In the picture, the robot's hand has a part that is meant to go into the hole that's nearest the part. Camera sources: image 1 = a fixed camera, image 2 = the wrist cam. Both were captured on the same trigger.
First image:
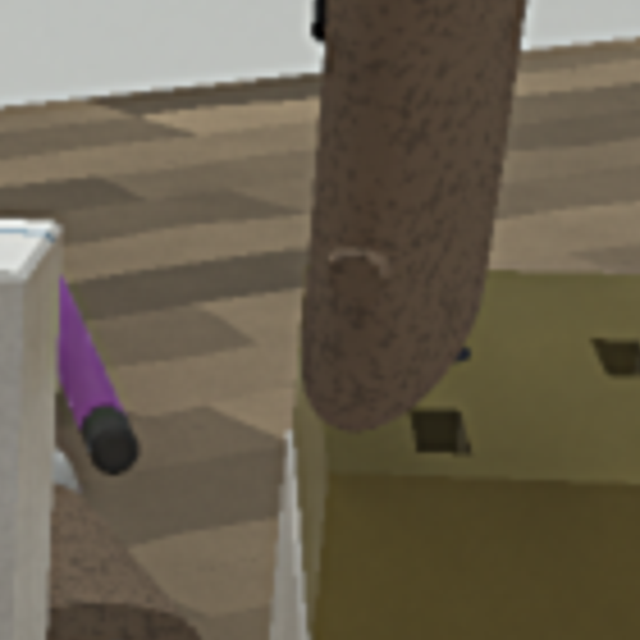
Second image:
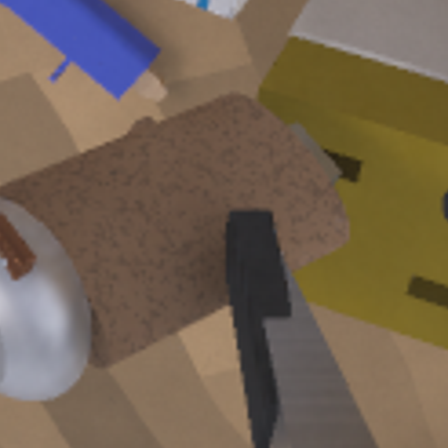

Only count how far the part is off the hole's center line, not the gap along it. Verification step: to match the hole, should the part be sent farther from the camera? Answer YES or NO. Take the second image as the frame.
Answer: YES
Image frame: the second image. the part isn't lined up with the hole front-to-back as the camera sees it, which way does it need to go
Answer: back, away from the camera
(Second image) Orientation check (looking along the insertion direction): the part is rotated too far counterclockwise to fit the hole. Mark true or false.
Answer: False
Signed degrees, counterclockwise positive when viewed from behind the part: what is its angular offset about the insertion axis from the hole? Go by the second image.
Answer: -17
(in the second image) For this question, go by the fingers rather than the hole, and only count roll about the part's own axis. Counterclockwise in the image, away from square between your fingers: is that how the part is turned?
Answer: No
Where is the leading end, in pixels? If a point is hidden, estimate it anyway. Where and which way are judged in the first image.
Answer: [388, 370]
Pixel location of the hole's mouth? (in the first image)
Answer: [439, 430]
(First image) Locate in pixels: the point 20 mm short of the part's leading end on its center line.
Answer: [409, 178]
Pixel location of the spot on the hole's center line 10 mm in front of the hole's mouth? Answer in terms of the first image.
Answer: [452, 313]
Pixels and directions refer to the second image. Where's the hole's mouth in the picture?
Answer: [322, 160]
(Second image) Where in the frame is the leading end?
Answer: [316, 153]
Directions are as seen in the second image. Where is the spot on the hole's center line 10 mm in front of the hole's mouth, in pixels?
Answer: [304, 196]
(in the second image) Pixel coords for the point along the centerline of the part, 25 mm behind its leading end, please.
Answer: [194, 209]
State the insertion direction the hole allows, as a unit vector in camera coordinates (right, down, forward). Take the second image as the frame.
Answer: [0.46, -0.58, 0.68]
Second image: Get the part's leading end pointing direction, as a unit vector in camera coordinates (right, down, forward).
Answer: [0.82, -0.35, 0.46]
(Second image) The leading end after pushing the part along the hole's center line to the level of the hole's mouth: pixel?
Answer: [326, 135]
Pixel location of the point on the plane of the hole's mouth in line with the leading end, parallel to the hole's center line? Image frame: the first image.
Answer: [382, 429]
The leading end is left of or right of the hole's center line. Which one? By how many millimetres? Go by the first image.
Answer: 4.7 mm left
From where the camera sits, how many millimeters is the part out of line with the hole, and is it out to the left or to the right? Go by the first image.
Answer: 4.7 mm, to the left
